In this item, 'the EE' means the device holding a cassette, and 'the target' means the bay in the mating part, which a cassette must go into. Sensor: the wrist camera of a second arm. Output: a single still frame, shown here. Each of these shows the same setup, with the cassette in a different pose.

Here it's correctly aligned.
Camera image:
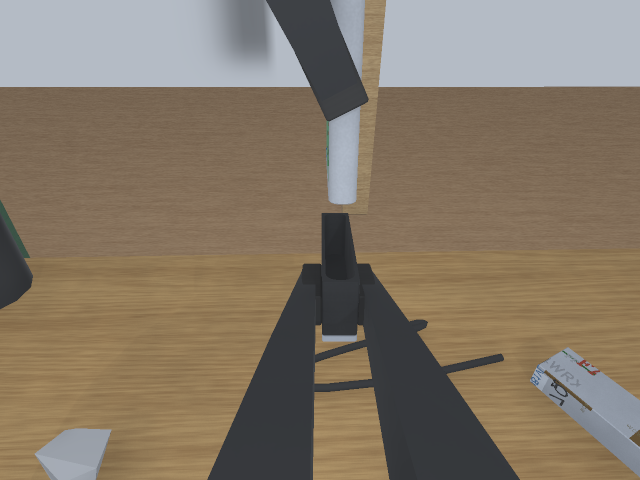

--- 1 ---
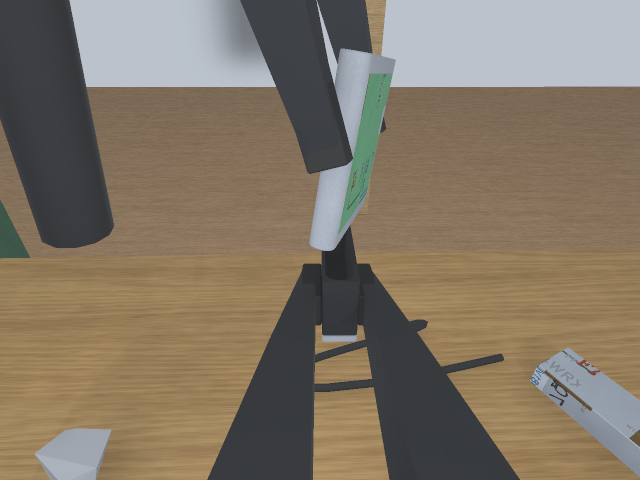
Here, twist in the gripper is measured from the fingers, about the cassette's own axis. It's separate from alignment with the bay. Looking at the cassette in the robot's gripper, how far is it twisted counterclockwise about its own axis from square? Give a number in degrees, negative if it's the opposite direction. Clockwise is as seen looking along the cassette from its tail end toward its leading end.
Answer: 0
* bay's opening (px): (337, 241)
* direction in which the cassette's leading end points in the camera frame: [-0.15, 0.89, 0.44]
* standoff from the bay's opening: 11 mm

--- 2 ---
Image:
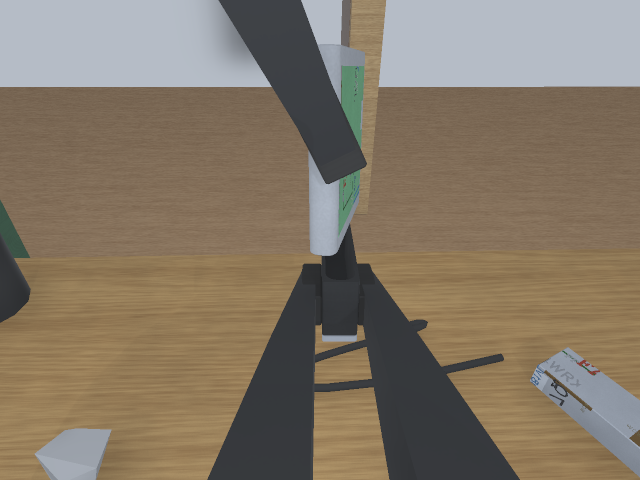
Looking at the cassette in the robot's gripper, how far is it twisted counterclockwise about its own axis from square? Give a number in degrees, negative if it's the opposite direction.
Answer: -13
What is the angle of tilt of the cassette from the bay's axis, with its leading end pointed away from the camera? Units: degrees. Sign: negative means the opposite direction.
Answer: -2
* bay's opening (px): (337, 241)
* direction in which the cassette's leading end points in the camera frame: [0.00, 0.91, 0.41]
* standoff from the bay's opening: 12 mm

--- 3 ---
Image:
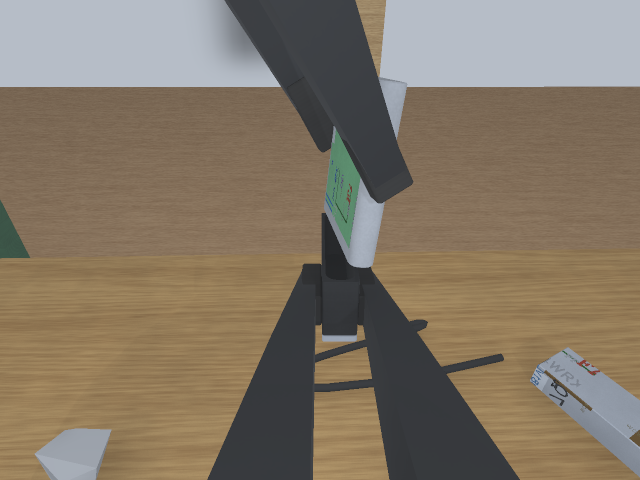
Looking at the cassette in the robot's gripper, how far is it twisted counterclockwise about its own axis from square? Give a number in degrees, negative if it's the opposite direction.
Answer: -5
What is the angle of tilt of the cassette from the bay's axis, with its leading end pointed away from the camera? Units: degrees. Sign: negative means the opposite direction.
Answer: -1
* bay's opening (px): (337, 241)
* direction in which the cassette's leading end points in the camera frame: [-0.11, 0.90, 0.42]
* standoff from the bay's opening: 4 mm

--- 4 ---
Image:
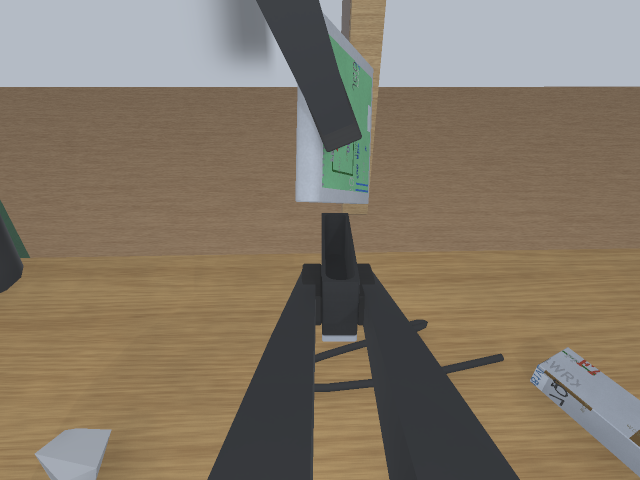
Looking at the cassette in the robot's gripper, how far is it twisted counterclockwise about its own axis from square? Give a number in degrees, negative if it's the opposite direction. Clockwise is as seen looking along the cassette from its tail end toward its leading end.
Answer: -25
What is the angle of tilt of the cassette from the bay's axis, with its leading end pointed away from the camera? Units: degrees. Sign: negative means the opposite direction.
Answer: -21
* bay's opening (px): (337, 241)
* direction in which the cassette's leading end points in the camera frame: [-0.02, 1.00, 0.09]
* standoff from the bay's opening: 17 mm

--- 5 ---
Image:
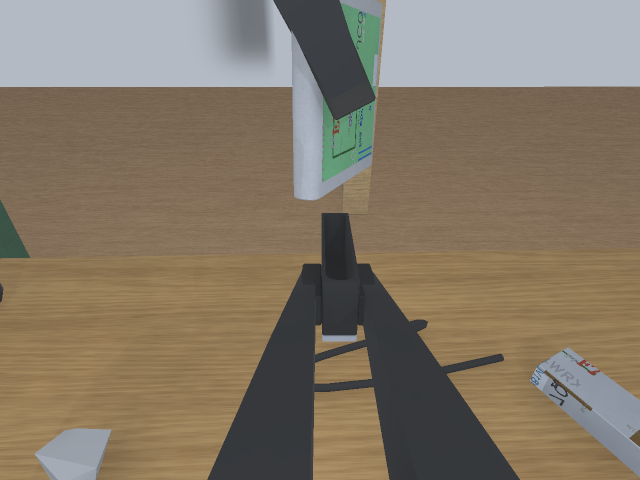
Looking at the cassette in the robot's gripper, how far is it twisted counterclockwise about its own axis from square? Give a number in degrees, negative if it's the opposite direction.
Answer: -29
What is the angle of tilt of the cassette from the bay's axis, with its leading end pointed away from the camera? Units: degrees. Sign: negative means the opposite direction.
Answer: -2
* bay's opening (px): (337, 241)
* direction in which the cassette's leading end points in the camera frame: [-0.01, 0.91, 0.41]
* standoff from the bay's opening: 28 mm

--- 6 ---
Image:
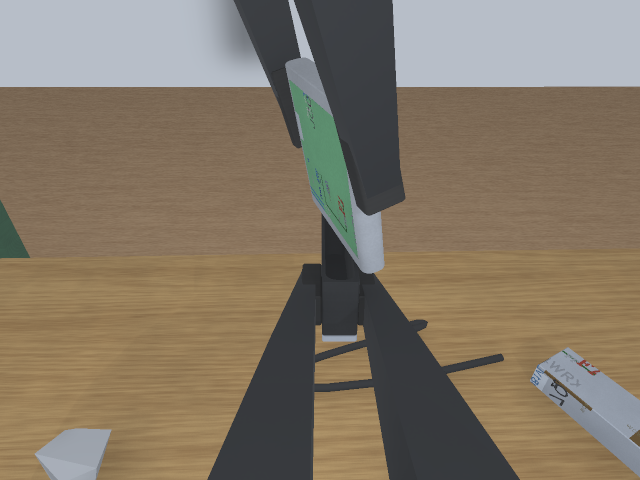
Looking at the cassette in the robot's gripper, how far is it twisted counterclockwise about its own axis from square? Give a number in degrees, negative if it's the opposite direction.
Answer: 0
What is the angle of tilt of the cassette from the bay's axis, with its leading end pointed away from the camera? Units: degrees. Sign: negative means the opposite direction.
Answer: 14
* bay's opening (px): (337, 241)
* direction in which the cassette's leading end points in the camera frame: [0.16, 0.76, 0.63]
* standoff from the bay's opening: 6 mm

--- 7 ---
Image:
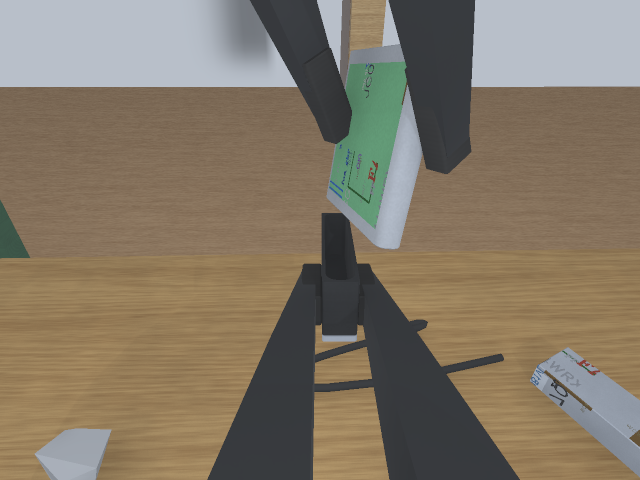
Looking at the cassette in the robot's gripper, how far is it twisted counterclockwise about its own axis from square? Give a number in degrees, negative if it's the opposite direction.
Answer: -21
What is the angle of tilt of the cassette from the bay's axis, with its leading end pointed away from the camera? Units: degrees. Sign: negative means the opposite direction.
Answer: -6
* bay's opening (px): (337, 241)
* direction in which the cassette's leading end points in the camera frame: [-0.15, 0.92, 0.36]
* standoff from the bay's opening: 13 mm
